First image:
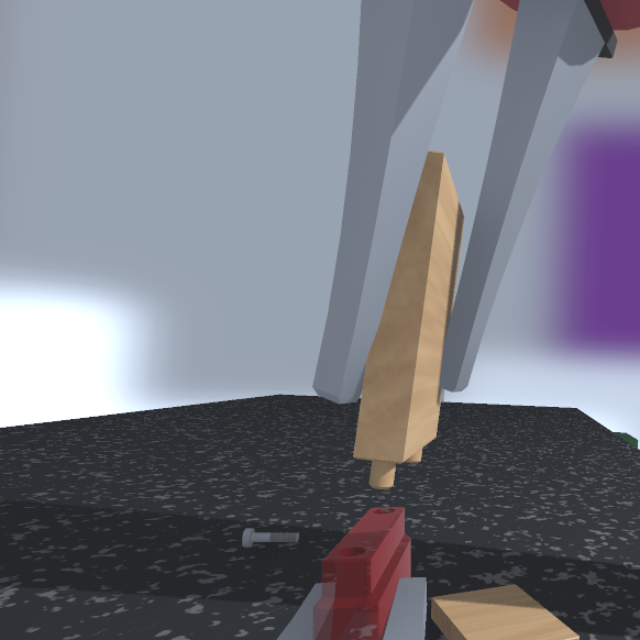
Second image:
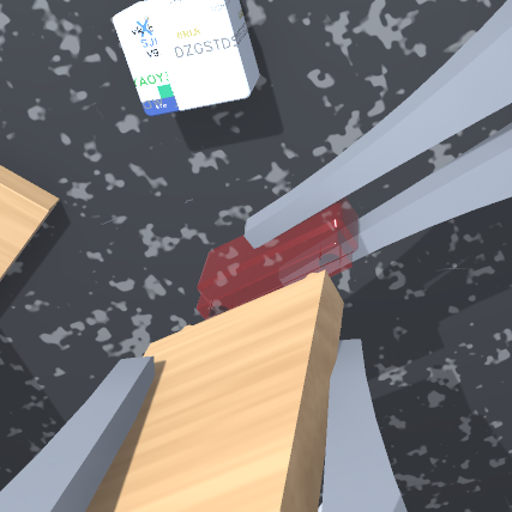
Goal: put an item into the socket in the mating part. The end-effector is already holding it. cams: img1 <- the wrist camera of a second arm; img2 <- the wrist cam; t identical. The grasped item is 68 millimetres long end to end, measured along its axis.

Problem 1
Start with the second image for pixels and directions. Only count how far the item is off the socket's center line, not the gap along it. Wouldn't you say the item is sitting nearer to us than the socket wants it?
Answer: Yes

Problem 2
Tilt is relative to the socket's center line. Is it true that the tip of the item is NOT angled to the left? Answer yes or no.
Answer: yes

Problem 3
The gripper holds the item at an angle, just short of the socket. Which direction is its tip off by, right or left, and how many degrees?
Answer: Right, 5 degrees

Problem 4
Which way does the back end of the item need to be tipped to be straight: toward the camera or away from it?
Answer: The back end needs to be tipped away from the camera.

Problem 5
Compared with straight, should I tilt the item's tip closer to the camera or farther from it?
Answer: Closer to the camera.

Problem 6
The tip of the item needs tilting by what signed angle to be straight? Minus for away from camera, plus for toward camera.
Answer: +6°

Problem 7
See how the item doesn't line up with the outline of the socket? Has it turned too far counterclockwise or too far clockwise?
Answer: clockwise

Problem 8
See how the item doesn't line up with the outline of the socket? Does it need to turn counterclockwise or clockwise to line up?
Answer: counterclockwise

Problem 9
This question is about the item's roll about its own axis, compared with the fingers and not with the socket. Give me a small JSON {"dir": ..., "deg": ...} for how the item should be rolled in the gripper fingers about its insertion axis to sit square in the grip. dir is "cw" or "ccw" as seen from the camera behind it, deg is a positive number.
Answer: {"dir": "cw", "deg": 23}

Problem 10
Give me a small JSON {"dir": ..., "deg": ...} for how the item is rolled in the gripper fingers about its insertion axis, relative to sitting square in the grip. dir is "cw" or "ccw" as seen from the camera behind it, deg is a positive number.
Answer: {"dir": "ccw", "deg": 23}

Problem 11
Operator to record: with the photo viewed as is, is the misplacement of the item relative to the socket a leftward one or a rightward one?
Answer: Leftward

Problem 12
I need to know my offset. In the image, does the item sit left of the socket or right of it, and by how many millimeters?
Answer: Left of it, 4 mm

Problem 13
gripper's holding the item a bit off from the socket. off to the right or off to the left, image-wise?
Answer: to the left
